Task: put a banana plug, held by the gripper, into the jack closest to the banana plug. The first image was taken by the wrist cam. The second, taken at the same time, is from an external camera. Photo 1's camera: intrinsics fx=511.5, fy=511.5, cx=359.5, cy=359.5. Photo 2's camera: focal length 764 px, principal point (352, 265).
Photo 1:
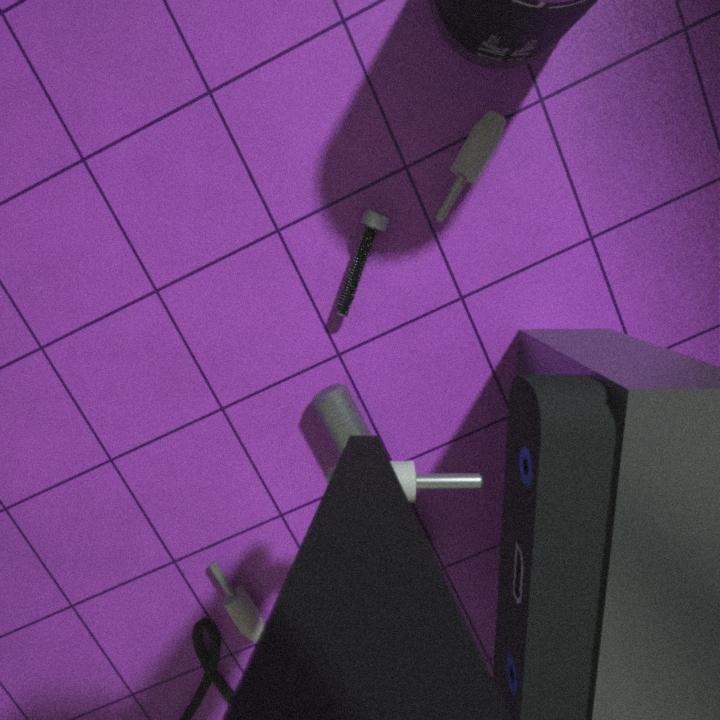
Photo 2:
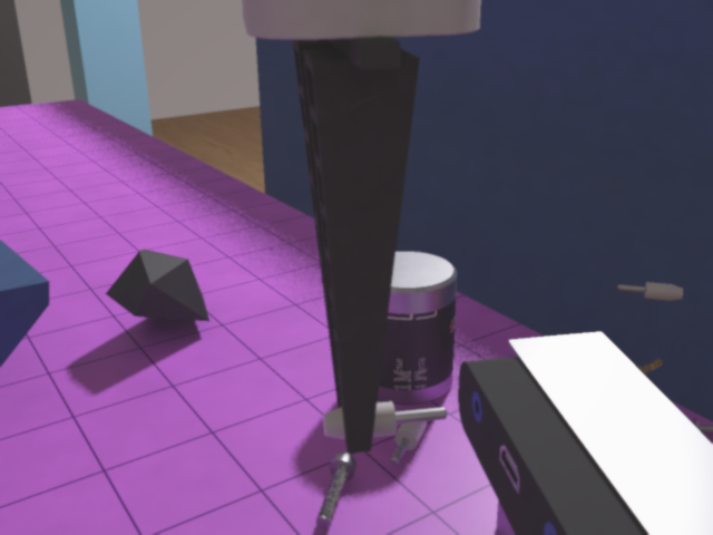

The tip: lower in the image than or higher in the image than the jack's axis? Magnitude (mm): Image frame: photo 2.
Lower, 1 mm
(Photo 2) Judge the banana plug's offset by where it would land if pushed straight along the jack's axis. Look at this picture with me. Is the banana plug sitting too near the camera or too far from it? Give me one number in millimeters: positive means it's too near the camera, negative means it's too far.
+4 mm
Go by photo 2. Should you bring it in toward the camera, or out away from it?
Out away from it
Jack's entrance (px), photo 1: (525, 466)
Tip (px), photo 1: (481, 480)
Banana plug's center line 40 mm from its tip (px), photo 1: (331, 482)
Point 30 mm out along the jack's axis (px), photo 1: (413, 467)
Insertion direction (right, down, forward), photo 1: [1.00, -0.01, -0.01]
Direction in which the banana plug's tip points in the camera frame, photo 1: [1.00, -0.01, -0.01]
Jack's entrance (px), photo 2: (477, 406)
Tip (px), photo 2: (445, 413)
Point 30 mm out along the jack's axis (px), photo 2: (390, 415)
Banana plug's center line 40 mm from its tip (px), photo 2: (327, 424)
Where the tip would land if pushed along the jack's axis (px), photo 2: (480, 409)
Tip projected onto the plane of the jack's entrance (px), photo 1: (526, 480)
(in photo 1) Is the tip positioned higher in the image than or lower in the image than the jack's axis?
Lower
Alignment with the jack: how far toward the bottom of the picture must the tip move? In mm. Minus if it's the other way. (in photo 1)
-4
